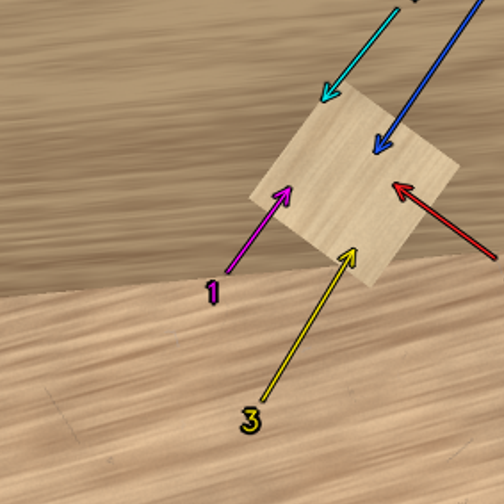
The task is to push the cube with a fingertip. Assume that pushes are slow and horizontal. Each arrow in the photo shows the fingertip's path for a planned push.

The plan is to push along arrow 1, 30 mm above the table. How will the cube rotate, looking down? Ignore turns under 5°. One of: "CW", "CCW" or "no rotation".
CW
